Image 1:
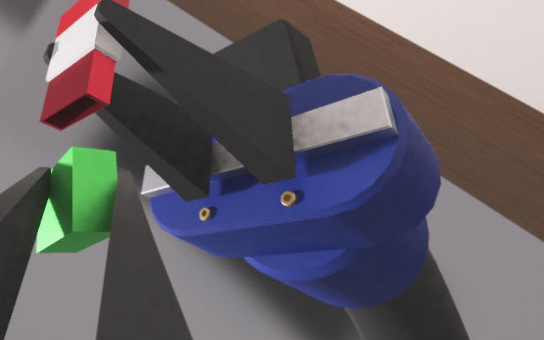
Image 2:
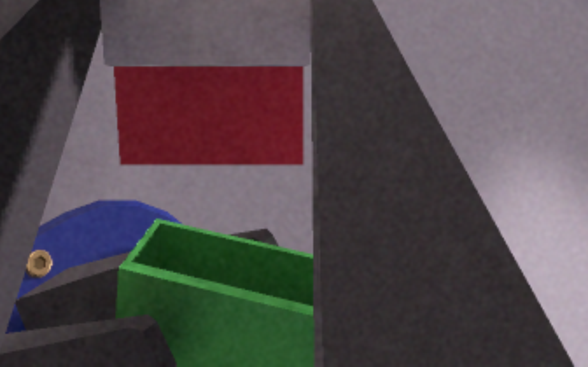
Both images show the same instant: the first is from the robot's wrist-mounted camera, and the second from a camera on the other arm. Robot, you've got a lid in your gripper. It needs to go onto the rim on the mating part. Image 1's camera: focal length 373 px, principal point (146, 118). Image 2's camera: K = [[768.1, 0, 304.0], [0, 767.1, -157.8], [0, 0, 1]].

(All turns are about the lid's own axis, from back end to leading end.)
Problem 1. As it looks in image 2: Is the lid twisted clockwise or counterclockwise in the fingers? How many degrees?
counterclockwise, 27°
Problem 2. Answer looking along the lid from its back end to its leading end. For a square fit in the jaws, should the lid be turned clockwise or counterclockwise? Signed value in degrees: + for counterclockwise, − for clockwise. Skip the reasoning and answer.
27
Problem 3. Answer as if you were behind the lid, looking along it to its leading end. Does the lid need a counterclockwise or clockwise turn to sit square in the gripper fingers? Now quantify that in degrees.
counterclockwise, 27°
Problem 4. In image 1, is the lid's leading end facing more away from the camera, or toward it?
away
